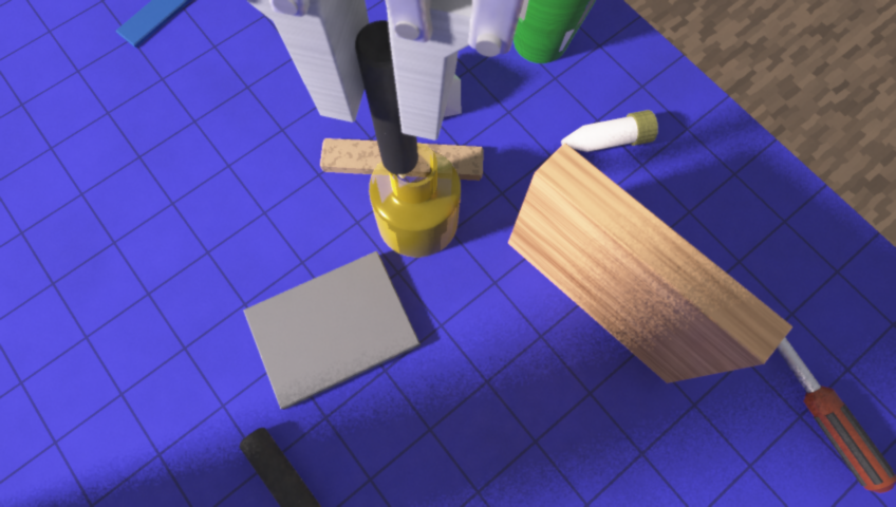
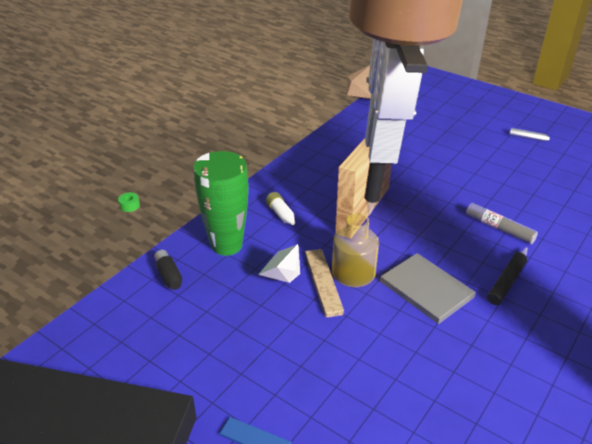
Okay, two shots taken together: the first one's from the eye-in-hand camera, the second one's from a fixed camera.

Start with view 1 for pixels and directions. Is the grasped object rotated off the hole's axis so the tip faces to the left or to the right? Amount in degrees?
0 degrees

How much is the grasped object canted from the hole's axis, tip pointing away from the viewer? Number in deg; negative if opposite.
3

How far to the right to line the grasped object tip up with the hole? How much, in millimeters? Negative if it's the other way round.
4

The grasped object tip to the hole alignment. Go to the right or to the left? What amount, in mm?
4 mm right

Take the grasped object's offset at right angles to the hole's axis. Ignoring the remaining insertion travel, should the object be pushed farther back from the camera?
Yes.

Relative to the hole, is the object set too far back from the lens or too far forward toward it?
Too far forward toward the lens, 8 mm.
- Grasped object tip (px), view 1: (402, 176)
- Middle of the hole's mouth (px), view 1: (412, 164)
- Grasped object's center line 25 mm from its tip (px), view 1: (398, 148)
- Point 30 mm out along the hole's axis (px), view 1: (409, 125)
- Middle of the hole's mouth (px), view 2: (357, 220)
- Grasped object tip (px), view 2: (369, 214)
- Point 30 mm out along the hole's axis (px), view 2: (360, 192)
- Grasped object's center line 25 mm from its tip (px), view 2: (373, 190)
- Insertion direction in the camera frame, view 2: [0.00, 0.78, 0.63]
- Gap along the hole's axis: 7 mm
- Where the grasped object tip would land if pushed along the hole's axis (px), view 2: (368, 220)
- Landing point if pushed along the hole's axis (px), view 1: (403, 184)

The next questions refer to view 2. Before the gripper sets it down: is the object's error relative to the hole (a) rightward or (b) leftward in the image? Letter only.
a

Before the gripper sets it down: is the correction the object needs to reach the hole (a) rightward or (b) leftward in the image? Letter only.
b

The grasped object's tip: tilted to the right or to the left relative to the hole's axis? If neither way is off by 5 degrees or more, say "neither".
neither

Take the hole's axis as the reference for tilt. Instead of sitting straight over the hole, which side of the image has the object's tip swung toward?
Left
